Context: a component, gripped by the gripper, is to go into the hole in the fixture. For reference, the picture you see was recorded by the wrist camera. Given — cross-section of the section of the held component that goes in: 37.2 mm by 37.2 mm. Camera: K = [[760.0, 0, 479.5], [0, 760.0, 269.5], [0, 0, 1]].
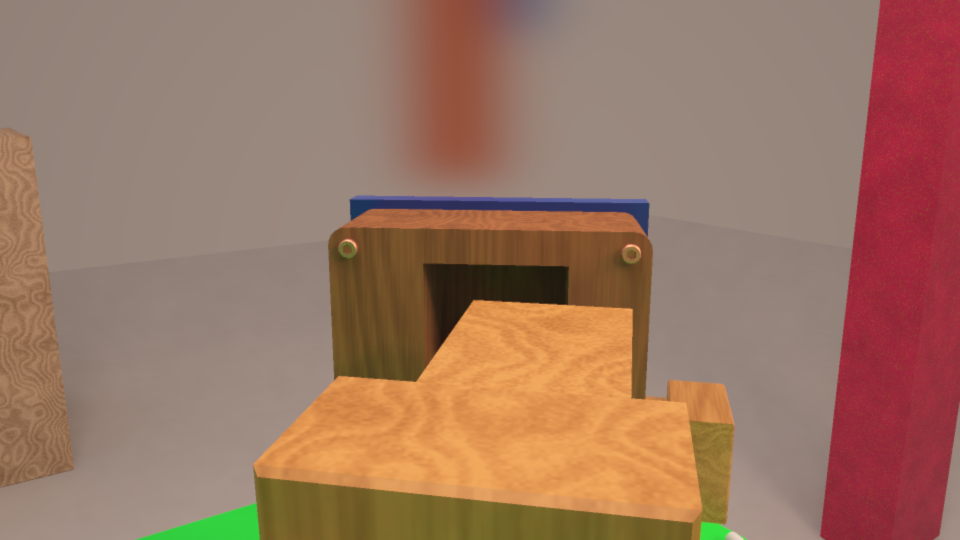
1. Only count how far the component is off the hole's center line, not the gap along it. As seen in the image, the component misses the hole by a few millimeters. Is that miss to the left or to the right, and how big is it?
To the right, 15 mm

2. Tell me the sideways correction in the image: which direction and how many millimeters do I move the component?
Left, 15 mm

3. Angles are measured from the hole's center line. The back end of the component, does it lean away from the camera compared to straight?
Yes

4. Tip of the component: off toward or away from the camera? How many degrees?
Toward, 2°

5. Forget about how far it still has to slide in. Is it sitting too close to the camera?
No

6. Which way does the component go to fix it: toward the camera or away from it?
Toward the camera, 3 mm.

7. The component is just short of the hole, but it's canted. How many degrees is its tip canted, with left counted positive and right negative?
-6°
